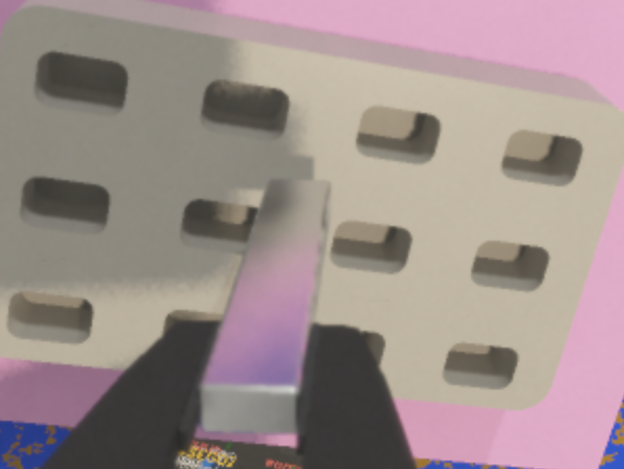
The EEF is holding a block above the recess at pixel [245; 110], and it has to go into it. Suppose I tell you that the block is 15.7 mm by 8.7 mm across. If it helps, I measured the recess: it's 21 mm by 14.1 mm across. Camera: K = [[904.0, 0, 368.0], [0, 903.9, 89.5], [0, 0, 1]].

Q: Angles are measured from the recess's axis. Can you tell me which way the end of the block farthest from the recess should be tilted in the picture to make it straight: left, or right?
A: Right
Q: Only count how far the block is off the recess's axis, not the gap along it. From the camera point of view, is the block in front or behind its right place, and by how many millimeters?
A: Behind, 18.0 mm
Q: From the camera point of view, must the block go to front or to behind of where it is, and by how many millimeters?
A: To front, 18.0 mm
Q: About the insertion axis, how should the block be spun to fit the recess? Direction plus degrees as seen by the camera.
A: CW 11°
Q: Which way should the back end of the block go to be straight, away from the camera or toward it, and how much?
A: Away from the camera, 2 degrees.
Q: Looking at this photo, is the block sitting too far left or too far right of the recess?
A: It's sitting too far right.
